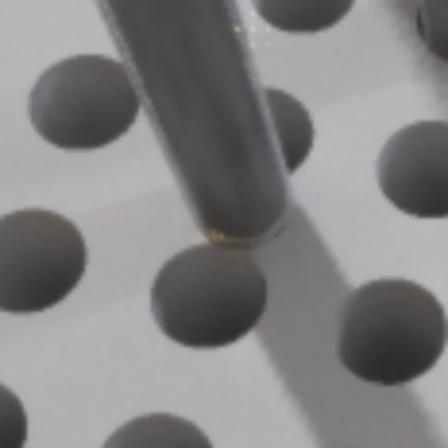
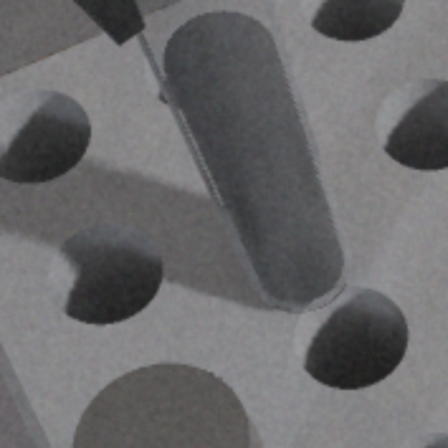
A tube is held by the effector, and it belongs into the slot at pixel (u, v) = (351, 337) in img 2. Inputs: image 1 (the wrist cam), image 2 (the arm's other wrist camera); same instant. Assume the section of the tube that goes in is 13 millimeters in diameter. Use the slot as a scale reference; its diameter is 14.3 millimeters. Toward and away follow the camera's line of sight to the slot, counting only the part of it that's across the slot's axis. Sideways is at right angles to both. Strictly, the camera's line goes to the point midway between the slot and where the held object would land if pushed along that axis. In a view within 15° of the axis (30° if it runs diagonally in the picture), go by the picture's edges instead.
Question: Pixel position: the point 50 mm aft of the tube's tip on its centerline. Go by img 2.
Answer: [212, 37]
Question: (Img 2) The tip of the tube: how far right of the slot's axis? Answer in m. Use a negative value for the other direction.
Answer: -0.0029
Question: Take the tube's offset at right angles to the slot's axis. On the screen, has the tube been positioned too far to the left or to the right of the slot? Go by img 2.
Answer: It has been positioned too far to the left.
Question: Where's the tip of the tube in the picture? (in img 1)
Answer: [243, 206]
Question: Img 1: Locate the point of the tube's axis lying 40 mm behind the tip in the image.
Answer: [176, 24]
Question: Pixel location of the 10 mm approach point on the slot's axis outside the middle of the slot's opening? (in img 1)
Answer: [244, 94]
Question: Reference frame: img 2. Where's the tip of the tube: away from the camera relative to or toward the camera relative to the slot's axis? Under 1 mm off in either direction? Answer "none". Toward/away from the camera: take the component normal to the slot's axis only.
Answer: Away
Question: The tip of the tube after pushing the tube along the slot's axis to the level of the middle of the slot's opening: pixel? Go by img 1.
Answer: [245, 211]
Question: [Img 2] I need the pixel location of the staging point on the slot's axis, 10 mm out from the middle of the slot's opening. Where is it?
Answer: [339, 303]
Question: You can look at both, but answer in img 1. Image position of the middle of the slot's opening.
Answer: [258, 135]
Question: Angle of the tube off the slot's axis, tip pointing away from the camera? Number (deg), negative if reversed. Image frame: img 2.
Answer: 0
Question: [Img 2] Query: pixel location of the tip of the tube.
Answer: [301, 269]
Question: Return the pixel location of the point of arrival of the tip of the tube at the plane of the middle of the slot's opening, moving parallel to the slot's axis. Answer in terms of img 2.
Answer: [303, 274]
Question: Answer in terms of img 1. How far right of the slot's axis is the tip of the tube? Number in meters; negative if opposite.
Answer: -0.0046
